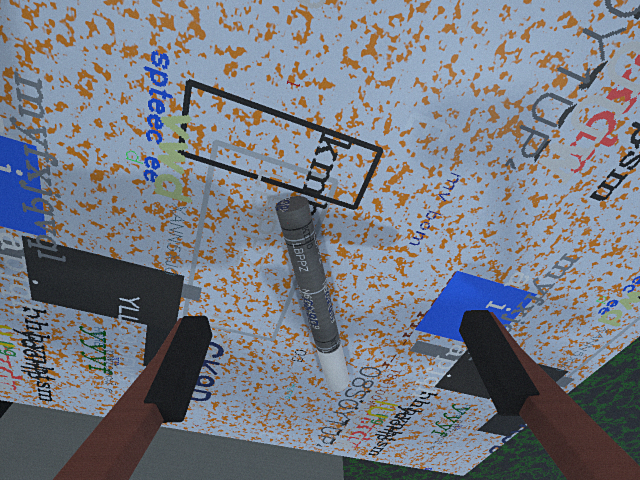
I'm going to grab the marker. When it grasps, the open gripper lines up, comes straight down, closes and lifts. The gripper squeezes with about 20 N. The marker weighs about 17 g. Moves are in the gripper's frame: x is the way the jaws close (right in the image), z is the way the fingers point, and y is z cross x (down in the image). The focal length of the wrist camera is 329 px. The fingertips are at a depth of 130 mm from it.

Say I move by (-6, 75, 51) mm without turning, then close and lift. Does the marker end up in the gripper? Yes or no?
Yes

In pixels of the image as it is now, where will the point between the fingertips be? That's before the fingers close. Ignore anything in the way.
(321, 346)

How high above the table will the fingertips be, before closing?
6 mm

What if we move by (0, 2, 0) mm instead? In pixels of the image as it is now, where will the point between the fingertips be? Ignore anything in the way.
(335, 327)

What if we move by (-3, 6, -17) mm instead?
(330, 370)

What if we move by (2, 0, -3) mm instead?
(340, 328)

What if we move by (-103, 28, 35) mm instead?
(139, 314)

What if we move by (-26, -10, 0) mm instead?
(267, 306)

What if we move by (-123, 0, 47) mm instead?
(93, 259)

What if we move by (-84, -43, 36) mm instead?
(131, 188)
